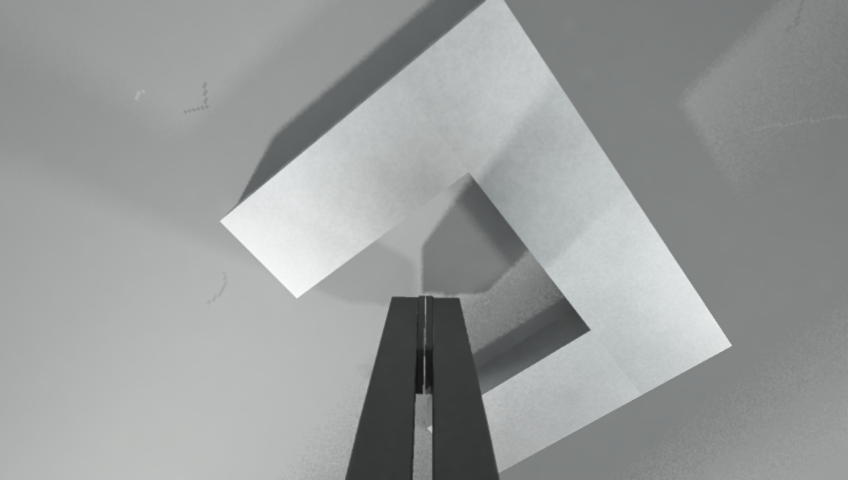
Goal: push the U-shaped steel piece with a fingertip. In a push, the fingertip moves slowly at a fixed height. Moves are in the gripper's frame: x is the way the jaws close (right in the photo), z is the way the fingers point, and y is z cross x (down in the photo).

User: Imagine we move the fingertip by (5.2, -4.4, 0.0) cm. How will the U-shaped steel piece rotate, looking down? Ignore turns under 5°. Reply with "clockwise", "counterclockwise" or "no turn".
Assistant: no turn

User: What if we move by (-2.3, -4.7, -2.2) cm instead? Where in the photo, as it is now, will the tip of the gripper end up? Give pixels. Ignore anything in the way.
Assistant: (304, 159)

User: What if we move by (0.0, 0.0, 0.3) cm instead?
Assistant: (425, 309)
